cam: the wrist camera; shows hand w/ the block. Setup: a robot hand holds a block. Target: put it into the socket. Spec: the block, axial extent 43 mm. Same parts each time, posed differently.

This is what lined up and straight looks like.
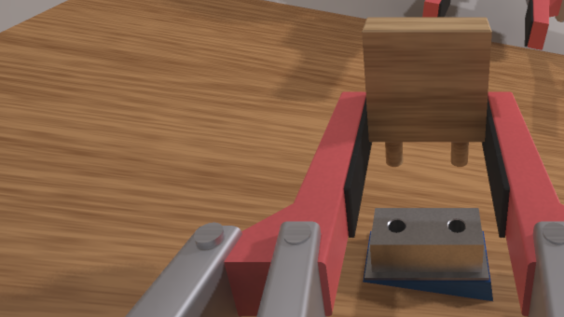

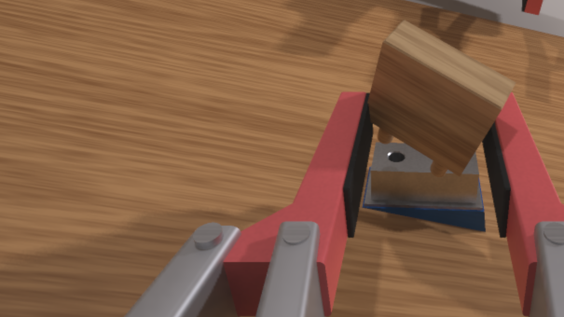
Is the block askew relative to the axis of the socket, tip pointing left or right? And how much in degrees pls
Left, 12°

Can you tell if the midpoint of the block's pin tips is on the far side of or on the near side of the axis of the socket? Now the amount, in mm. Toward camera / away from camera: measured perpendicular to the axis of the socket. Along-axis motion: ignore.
Near side, 9.2 mm

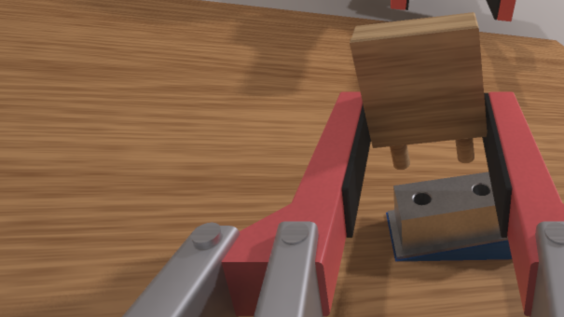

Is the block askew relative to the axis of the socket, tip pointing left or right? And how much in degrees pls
Right, 7°

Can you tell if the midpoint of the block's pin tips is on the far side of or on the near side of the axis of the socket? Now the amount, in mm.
Near side, 1.9 mm

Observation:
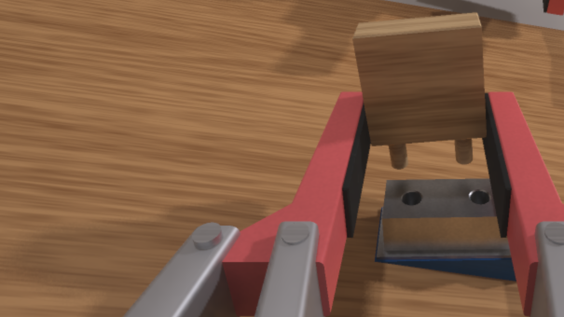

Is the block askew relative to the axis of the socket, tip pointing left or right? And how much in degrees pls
Right, 4°

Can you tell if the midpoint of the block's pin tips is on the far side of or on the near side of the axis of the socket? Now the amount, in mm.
Far side, 9.2 mm

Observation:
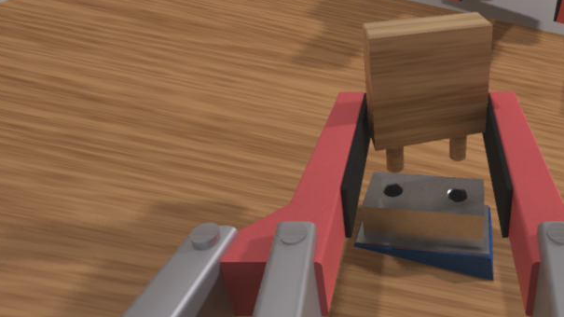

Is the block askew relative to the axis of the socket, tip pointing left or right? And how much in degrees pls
0°

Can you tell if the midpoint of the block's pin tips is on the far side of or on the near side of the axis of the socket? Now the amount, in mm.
Far side, 3.6 mm

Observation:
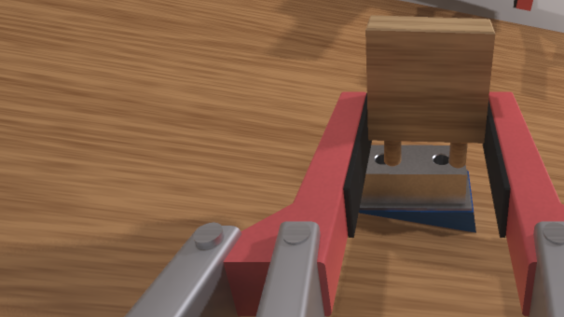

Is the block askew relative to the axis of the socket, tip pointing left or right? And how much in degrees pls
Left, 1°

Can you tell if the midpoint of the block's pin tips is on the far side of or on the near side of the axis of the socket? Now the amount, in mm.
Near side, 12.8 mm

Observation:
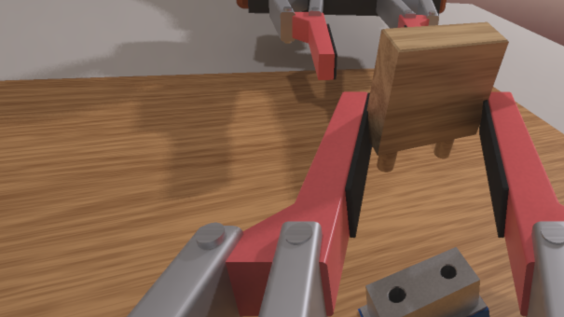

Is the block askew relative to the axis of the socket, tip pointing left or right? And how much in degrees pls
Left, 12°

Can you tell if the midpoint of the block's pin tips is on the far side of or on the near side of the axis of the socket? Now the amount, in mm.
Far side, 5.9 mm

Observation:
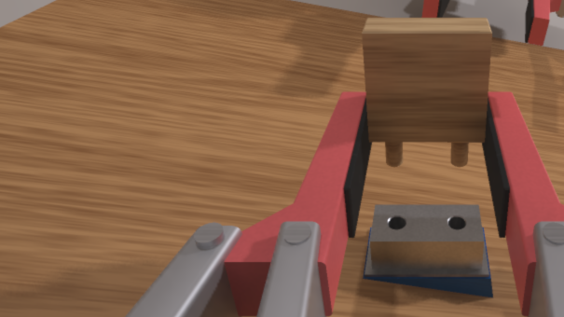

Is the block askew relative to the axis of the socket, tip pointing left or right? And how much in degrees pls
0°

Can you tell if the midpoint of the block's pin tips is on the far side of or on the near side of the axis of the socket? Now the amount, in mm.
Far side, 0.2 mm
